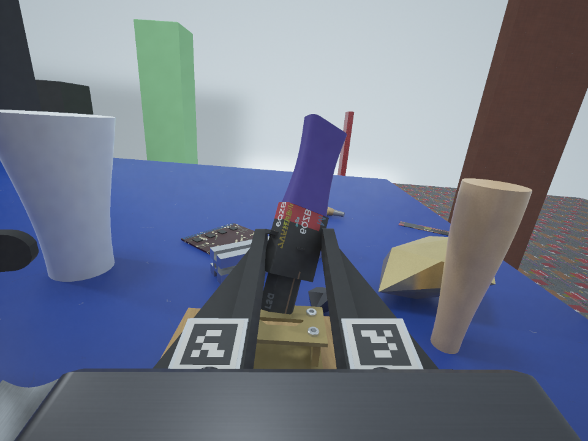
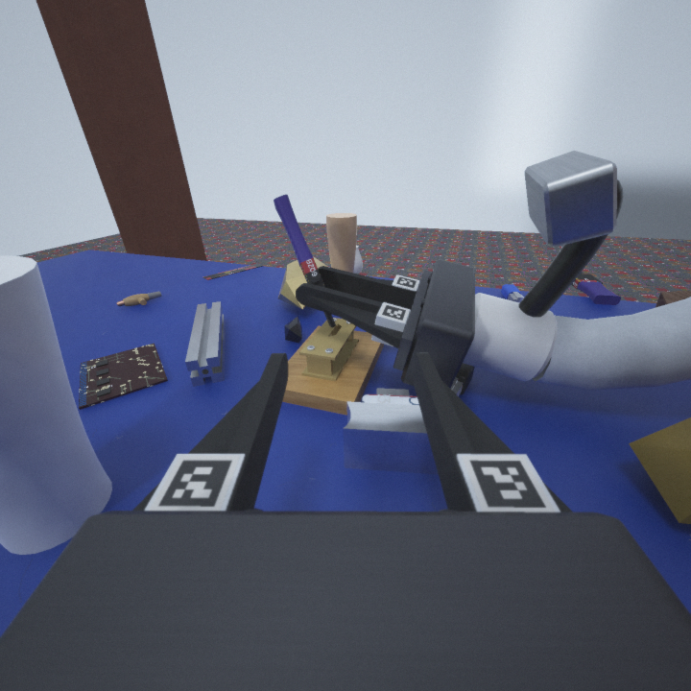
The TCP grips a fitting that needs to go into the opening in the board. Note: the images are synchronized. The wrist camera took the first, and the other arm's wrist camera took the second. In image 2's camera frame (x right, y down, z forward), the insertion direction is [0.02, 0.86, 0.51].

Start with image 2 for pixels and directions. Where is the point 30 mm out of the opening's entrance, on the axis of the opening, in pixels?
x=334, y=289
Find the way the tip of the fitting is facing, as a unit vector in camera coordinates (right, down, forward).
[0.38, 0.91, 0.17]
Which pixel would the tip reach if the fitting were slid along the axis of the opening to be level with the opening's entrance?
x=333, y=331
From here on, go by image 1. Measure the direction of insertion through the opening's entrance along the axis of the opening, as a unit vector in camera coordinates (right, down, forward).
[-0.07, 0.94, 0.34]
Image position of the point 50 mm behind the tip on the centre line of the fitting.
x=306, y=201
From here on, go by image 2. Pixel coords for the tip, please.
x=333, y=326
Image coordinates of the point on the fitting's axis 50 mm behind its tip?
x=304, y=256
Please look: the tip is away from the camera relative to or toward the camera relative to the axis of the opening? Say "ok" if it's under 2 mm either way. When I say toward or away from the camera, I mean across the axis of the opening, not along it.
ok
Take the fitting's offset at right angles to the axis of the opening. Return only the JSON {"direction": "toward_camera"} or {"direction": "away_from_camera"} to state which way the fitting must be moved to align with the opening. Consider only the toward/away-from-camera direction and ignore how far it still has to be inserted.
{"direction": "away_from_camera"}
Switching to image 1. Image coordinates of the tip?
x=278, y=312
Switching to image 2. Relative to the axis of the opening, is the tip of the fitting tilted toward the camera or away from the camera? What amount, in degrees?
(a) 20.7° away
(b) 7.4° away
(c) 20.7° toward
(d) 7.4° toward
c
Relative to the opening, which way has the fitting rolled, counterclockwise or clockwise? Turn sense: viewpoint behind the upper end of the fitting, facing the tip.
Counterclockwise
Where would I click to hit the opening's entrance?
x=335, y=330
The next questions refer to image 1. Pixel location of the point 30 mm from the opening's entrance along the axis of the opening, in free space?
x=285, y=259
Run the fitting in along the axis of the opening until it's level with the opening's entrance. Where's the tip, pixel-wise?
x=277, y=319
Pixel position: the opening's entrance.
x=281, y=321
